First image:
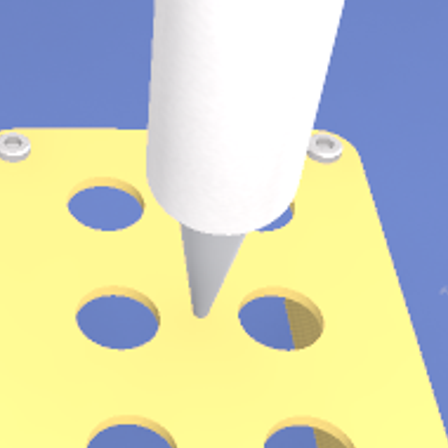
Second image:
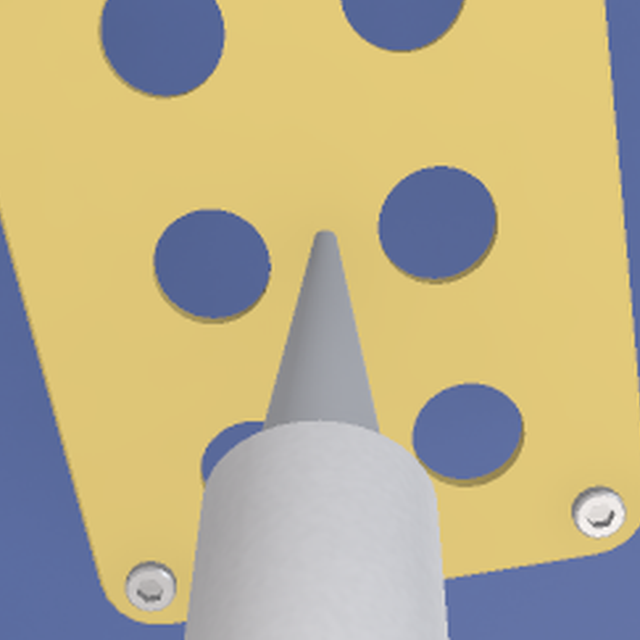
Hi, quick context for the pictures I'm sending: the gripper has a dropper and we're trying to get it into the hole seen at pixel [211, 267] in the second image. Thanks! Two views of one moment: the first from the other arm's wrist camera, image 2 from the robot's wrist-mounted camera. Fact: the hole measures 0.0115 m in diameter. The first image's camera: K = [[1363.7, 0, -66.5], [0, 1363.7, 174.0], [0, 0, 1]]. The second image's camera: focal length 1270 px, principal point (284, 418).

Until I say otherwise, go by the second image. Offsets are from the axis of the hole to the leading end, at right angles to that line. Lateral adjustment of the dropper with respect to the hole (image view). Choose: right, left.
Left

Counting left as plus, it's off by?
-11.0 mm

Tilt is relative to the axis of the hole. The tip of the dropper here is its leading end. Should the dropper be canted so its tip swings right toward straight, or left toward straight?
Left

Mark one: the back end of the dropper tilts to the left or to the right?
left

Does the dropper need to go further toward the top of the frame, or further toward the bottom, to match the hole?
Further toward the bottom

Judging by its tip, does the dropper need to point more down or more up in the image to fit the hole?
down

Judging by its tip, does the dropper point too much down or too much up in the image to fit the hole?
up

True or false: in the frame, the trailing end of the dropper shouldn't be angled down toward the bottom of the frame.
True
